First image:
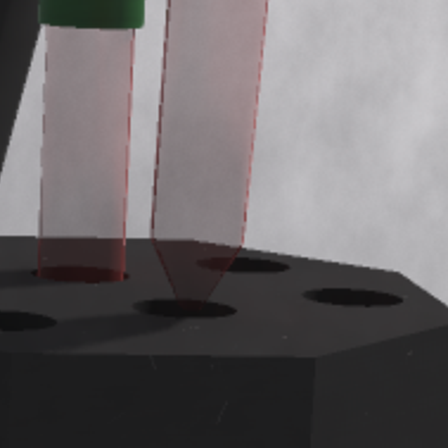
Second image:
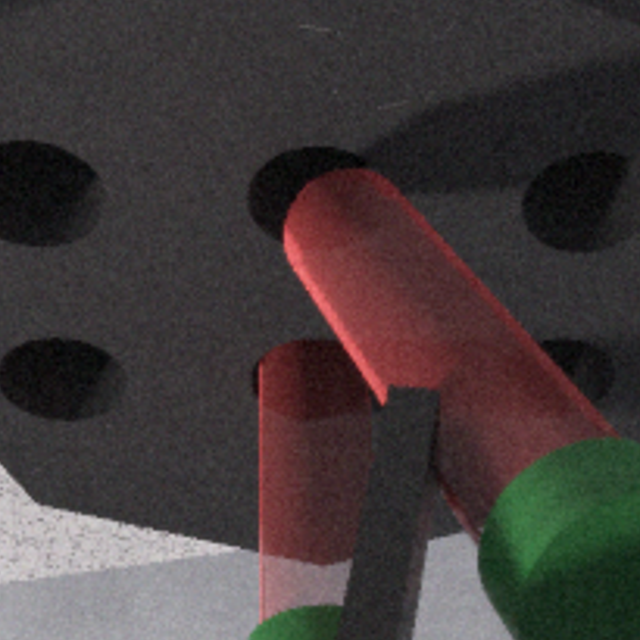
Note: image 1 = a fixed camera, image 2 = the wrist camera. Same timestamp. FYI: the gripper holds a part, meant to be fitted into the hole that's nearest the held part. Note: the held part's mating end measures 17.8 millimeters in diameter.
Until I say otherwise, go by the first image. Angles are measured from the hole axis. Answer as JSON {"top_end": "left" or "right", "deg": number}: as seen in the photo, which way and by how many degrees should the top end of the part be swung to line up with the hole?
{"top_end": "left", "deg": 2}

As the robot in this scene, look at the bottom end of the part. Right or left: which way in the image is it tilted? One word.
left

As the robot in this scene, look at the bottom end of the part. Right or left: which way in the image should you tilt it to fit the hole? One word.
right

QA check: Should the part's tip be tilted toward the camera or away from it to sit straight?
The tip should be tilted 27° toward the camera.

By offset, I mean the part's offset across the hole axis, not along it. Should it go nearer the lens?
No

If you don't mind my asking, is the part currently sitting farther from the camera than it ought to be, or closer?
closer

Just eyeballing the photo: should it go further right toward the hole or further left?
It should go further left.

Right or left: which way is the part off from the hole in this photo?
It's off to the right.

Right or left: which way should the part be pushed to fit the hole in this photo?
It should be pushed to the left.
